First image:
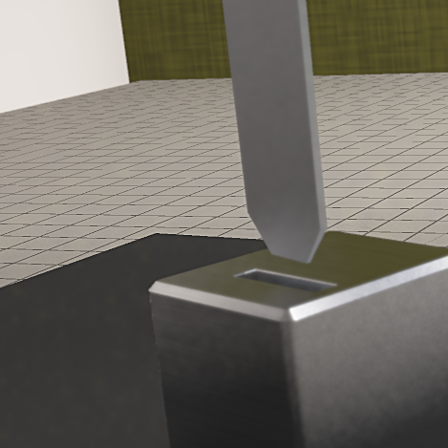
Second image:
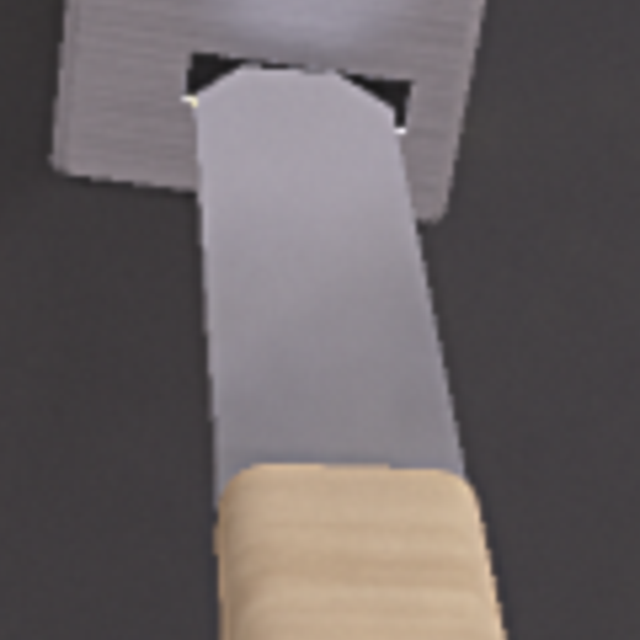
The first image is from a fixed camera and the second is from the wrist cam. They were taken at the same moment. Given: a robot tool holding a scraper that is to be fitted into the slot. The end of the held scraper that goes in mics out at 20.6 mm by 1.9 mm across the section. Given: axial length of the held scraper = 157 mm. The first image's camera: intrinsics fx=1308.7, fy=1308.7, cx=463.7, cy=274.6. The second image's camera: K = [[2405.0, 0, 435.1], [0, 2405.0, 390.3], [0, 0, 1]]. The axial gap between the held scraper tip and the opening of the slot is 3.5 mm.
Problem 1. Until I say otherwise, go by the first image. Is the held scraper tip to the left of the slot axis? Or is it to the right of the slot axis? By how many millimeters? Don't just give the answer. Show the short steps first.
Tip at (290, 258), slot at (284, 280)
Gap along the axis ≈ 3.5 mm
Pushed straight in, it lands at (292, 275)
Its miss has a component of 8.7 px right
Scale that way ≈ 5.14 px/mm
Offset = 8.7 / 5.14 = 1.7 mm
=> Right, 1.7 mm
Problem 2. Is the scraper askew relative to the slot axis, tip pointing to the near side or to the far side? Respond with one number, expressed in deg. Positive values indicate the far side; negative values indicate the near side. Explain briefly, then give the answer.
Tip at (290, 258)
30 mm back along its center line: (274, 109)
If it were straight, that would be at (274, 106)
The difference has a component of 2.1 px to the near side
At about 0.66 px/mm, that's 2.1 / 0.66 = 3.2 mm
Its tail end leans asin(3.2 / 30) = 6° that way, so its tip points to the far side
=> 6
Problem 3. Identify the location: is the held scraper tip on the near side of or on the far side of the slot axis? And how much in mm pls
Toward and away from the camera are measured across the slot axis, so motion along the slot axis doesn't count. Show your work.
The first image: tip at (290, 258), slot at (284, 280)
The second image: tip at (288, 73), slot at (298, 91)
Let g be the gap along the axis, d the offset away from the first image's camera, and s the offset to the right in the first image
s ≈ 1.7 mm
In the first image it looks 4.2 mm out along the axis: 0.97 g + 0.25 d = 4.2
In the second image it looks -1.8 mm out along the axis: 0.41 g - 0.66 d - 0.63 s = -1.8
Solving: g = 3.5 mm, d = 3.3 mm
=> Far side, 3.3 mm
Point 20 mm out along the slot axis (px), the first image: (273, 179)
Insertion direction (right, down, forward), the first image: [0.07, 0.96, 0.26]
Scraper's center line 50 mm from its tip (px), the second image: (322, 337)
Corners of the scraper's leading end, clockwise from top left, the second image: (241, 66), (335, 73), (334, 80), (241, 74)
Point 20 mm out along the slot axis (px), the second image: (297, 172)
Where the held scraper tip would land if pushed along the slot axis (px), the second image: (288, 60)
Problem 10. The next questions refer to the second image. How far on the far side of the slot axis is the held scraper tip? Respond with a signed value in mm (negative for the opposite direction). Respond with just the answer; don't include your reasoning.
-3.6
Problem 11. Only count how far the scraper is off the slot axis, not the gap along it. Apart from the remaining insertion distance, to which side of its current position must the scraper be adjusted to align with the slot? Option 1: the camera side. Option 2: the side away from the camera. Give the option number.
2
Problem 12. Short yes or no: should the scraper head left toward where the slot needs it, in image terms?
No
